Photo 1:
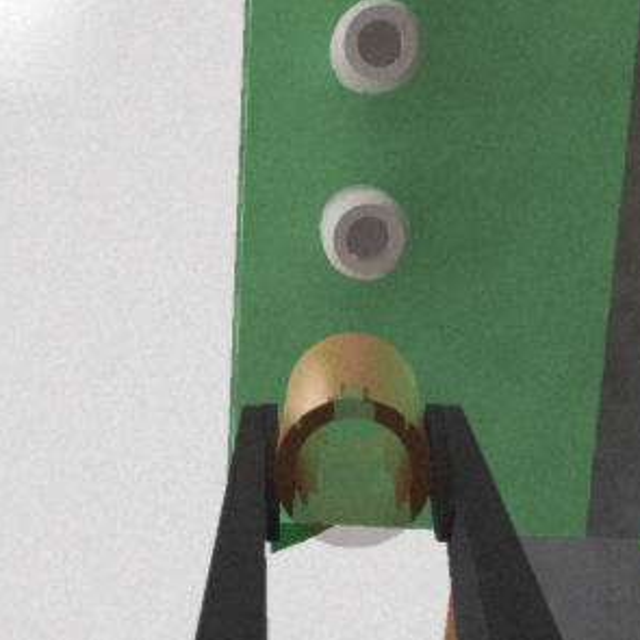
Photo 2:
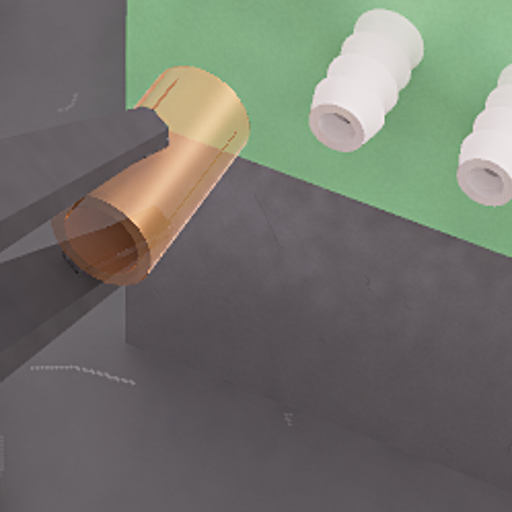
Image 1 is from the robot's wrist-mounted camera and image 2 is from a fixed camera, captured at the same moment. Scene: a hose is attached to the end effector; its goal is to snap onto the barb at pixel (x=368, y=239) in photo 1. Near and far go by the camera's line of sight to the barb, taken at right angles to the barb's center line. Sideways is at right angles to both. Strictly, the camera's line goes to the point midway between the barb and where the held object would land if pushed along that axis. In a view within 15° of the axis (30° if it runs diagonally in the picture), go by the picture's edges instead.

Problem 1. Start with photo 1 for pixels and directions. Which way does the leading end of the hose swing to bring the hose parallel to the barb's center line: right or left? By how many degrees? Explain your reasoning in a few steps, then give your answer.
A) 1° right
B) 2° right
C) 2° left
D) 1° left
Leading end at (352, 395)
30 mm back along its center line: (352, 464)
If it were straight, that would be at (362, 451)
The difference has a component of 9.8 px left
At about 8.85 px/mm, that's 9.8 / 8.85 = 1.1 mm
Its back end leans asin(1.1 / 30) = 2° that way, so its leading end points right
Final answer: C
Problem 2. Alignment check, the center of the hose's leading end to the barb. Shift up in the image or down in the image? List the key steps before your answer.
Leading end at (352, 395), barb at (368, 239)
Gap along the axis ≈ 8.0 mm
Pushed straight on, it lands at (349, 383)
Its miss has a component of 144.4 px down in the image
Scale that way ≈ 7.09 px/mm
Offset = 144.4 / 7.09 = 20.4 mm
Final answer: up
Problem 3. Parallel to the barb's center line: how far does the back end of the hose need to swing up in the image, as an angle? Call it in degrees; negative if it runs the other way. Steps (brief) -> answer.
Leading end at (352, 395)
30 mm back along its center line: (352, 464)
If it were straight, that would be at (362, 451)
The difference has a component of 13.0 px down in the image
At about 8.53 px/mm, that's 13.0 / 8.53 = 1.5 mm
Its back end leans asin(1.5 / 30) = 3° that way, so its leading end points up in the image
Final answer: +3
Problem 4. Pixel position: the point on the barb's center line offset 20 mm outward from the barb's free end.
(377, 254)
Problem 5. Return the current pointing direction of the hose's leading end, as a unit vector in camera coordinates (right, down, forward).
[0.08, -0.28, 0.96]
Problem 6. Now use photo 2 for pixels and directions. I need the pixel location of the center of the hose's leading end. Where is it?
(202, 110)
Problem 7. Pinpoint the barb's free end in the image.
(336, 128)
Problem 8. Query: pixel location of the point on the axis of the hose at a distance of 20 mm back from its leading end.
(143, 186)
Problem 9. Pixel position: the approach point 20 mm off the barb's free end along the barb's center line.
(287, 209)
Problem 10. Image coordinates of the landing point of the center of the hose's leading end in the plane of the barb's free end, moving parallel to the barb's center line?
(222, 79)
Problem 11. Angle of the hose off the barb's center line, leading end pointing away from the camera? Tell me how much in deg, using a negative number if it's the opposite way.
+1
